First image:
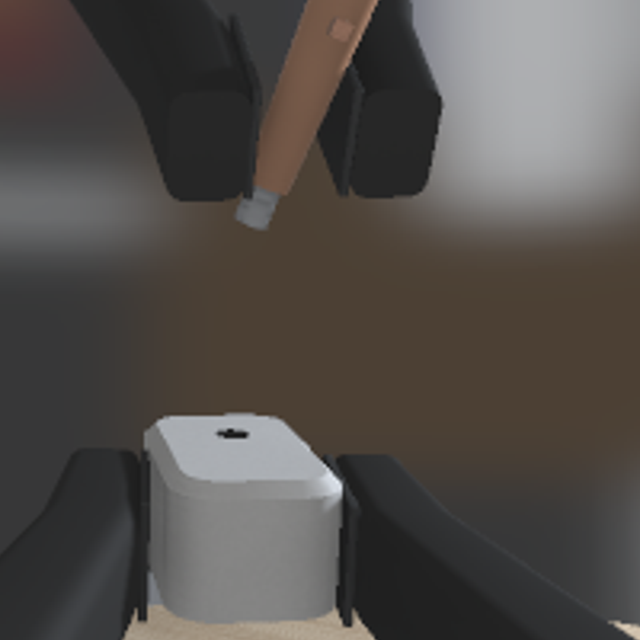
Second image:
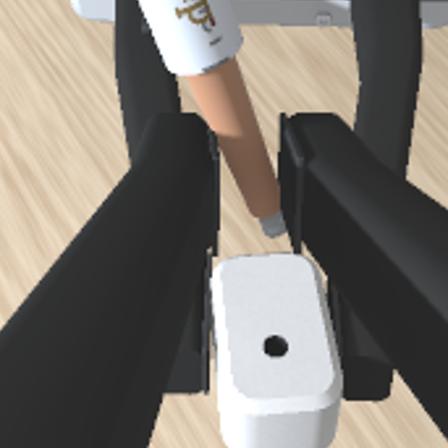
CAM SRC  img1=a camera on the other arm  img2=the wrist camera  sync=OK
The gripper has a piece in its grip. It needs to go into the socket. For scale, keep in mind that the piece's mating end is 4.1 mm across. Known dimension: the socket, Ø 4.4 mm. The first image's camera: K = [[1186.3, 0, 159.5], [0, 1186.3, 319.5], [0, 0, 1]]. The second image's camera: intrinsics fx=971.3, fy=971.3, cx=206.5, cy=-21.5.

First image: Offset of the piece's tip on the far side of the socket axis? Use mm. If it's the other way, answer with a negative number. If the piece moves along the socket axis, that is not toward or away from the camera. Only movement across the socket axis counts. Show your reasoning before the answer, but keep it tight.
The first image: leading end at (250, 223), socket at (232, 434)
The second image: leading end at (276, 228), socket at (275, 346)
Let g be the gap along the axis, d the offset away from the first image's camera, and s the offset to the right in the first image
s ≈ 1.1 mm
In the first image it looks 25.3 mm out along the axis: 0.96 g + 0.27 d = 25.3
In the second image it looks 17.1 mm out along the axis: 0.54 g - 0.84 d + 0.01 s = 17.1
Solving: g = 27.2 mm, d = -2.9 mm
=> -2.9

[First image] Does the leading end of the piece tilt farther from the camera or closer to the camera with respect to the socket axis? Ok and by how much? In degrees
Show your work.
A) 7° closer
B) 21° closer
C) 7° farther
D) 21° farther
If it were straight, the piece would be seen about 85° from end-on
It's seen about 78° from end-on
Its rear end leans 85 - 78 = 7° closer to the camera, so its leading end points farther from the camera
=> C

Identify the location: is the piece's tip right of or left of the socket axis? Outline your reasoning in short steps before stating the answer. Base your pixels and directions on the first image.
Leading end at (250, 223), socket at (232, 434)
Gap along the axis ≈ 27.1 mm
Pushed straight in, it lands at (241, 440)
Its miss has a component of 9.1 px right
Scale that way ≈ 8.0 px/mm
Offset = 9.1 / 8.0 = 1.1 mm
=> right

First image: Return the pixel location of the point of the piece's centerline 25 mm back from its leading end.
(332, 22)

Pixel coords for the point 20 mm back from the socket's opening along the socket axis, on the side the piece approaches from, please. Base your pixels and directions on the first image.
(238, 277)

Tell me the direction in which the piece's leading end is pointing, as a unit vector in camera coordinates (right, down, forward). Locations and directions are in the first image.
[-0.35, 0.89, 0.30]

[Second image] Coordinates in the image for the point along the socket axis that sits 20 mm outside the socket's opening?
(280, 273)

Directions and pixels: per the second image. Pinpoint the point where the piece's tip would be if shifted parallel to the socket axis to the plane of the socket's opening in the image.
(270, 330)

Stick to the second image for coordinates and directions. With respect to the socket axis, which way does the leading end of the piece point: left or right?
right
